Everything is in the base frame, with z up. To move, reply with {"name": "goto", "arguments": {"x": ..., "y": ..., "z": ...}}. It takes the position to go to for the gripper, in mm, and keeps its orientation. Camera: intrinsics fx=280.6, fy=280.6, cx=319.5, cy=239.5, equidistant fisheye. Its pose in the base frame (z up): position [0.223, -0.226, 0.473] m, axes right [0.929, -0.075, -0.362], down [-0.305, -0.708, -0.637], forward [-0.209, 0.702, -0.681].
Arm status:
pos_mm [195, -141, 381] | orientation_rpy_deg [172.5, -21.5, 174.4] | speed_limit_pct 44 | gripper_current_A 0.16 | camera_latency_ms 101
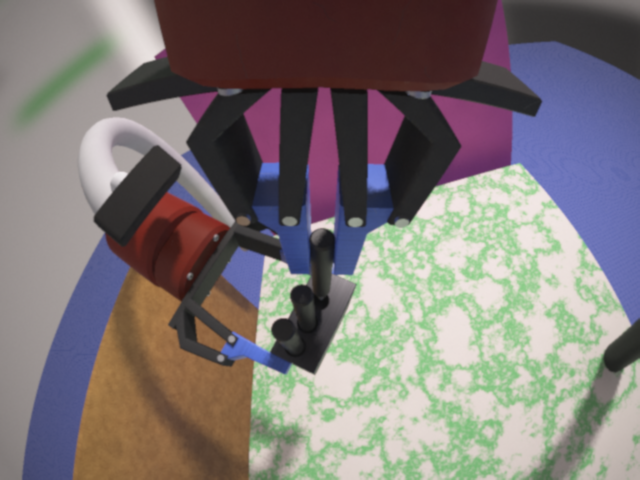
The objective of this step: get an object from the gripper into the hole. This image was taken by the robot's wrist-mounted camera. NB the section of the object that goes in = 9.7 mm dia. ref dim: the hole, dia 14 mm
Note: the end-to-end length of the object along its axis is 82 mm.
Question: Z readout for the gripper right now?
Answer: 381
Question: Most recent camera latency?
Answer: 101 ms
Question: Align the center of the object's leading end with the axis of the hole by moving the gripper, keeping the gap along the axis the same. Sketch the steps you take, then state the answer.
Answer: Now at [195, -141, 381]
Move by [-1, -1, 0]
x: 195 - 1 = 194
y: -141 - 1 = -142
z: 381 + 0 = 381
So: {"name": "goto", "arguments": {"x": 194, "y": -142, "z": 381}}
